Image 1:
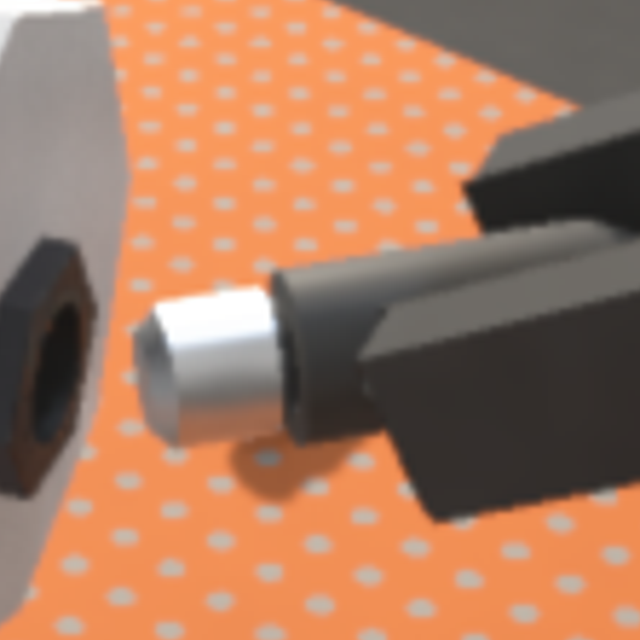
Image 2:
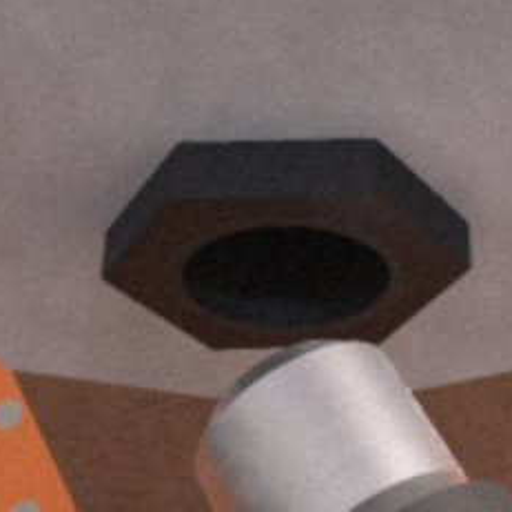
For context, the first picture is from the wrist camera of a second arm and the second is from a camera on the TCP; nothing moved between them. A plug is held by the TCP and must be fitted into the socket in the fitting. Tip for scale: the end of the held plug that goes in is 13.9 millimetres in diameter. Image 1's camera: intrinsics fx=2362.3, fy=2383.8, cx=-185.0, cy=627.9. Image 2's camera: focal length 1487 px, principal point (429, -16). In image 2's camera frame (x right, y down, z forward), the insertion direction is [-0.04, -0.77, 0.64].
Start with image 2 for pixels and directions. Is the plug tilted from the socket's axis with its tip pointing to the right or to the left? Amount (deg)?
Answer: 29° left

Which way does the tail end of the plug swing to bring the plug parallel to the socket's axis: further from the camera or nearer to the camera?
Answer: further

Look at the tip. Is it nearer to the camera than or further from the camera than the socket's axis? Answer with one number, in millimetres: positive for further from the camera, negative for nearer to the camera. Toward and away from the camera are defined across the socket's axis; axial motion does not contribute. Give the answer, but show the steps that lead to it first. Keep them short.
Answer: Image 2: tip at (279, 393), socket at (286, 278)
Image 1: tip at (142, 381), socket at (56, 373)
Let g be the gap along the axis, d the offset away from image 2's camera, and s the offset to the right in image 2
s ≈ -0.3 mm
In image 2 it looks 7.2 mm out along the axis: 0.88 g + 0.48 d = 7.2
In image 1 it looks -0.9 mm across the axis (down is positive): 0.86 d - 0.51 s = -0.9
Solving: g = 8.8 mm, d = -1.2 mm
Answer: -1.2

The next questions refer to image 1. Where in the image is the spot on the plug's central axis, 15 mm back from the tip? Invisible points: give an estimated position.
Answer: (297, 357)

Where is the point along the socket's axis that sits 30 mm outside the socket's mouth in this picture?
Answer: (360, 434)

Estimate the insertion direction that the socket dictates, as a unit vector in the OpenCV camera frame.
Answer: [-0.91, -0.22, 0.36]

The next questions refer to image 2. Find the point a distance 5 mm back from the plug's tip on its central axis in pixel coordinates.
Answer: (316, 455)

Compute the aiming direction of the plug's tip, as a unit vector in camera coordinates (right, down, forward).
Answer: [-0.53, -0.61, 0.59]

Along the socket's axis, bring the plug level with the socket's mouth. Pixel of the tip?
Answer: (283, 269)

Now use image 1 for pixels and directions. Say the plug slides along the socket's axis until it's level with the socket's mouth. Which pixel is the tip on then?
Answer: (55, 364)

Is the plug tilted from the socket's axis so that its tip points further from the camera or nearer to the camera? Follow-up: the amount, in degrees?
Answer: 23° nearer
